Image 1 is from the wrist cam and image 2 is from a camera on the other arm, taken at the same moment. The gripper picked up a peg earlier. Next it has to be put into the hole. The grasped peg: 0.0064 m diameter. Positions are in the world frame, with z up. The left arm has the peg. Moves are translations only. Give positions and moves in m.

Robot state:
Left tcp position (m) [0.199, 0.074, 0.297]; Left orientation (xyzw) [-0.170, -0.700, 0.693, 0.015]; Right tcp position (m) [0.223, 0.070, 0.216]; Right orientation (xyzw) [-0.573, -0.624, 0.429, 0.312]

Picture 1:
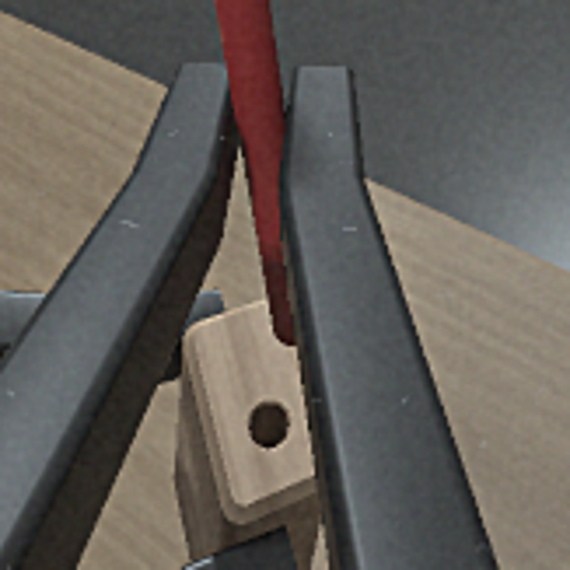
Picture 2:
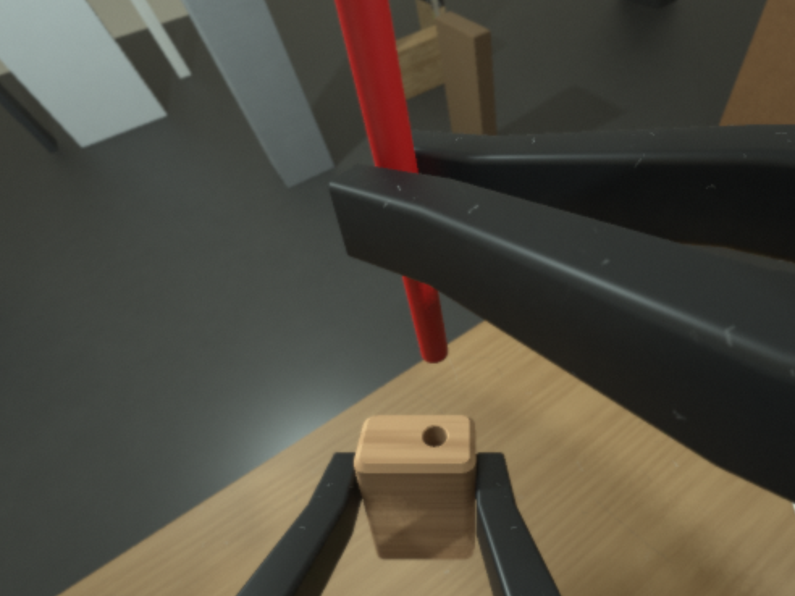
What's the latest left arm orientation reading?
[-0.170, -0.700, 0.693, 0.015]
